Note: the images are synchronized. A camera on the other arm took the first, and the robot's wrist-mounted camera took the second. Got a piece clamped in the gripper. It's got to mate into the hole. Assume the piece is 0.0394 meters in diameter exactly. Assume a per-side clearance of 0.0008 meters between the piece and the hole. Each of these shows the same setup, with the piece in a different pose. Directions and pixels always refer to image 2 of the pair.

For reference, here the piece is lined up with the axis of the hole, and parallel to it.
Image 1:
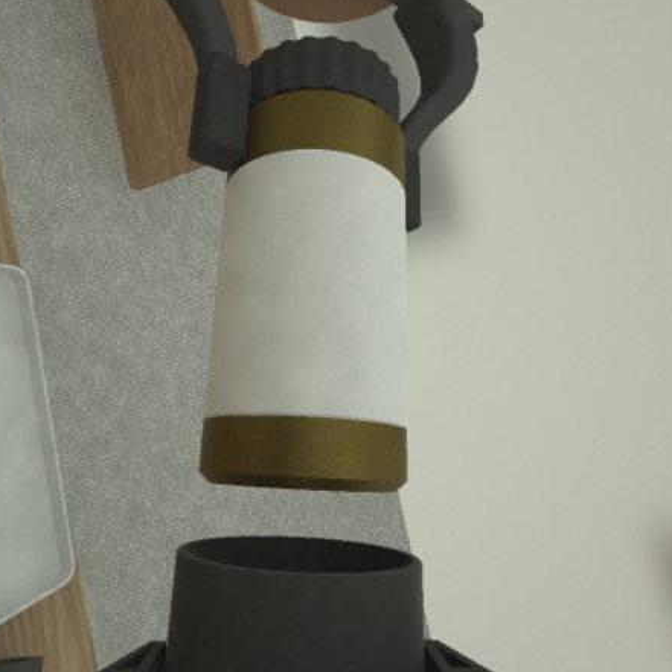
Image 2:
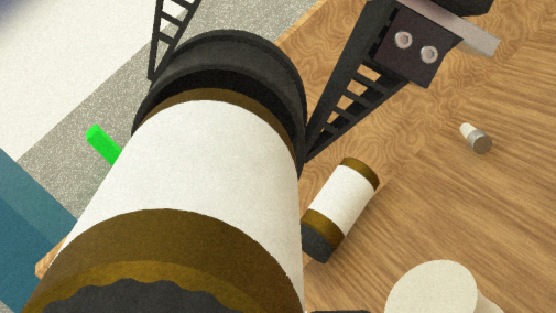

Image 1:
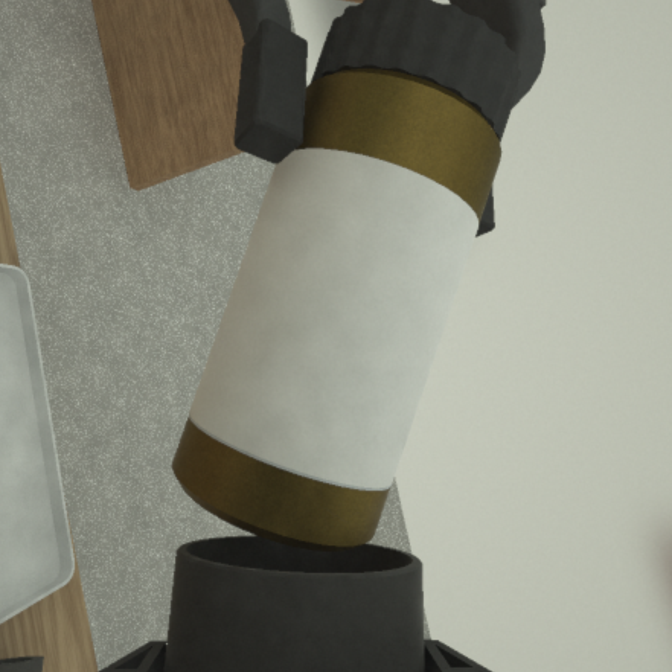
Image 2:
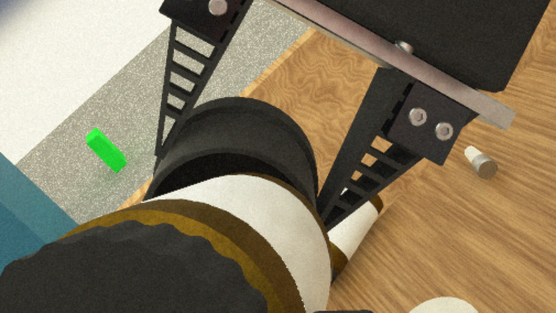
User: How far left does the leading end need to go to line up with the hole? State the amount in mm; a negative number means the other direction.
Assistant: +5.7

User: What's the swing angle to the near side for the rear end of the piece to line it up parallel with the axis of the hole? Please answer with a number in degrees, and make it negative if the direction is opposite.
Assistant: -18.7

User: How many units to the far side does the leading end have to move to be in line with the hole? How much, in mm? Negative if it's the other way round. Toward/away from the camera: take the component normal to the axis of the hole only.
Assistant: -1.3

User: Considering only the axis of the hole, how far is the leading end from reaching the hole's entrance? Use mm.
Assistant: 8.3 mm

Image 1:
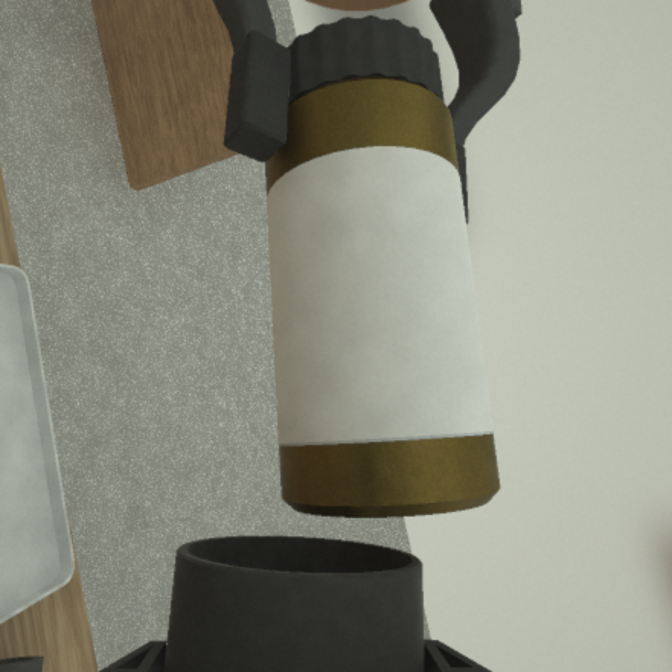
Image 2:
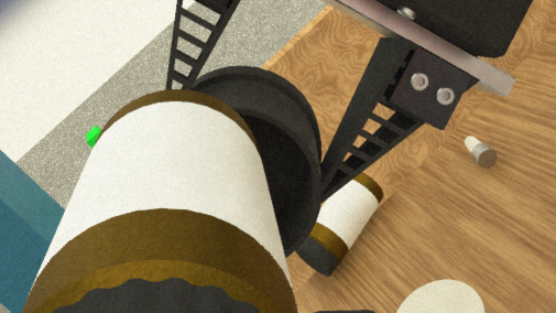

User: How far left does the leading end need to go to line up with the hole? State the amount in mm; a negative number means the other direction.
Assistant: -14.8

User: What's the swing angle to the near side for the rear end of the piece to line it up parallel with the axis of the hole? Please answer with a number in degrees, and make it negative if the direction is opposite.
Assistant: -2.1

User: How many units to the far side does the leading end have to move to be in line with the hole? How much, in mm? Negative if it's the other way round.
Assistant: +6.7

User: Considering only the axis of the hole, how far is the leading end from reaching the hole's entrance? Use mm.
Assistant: 9.6 mm
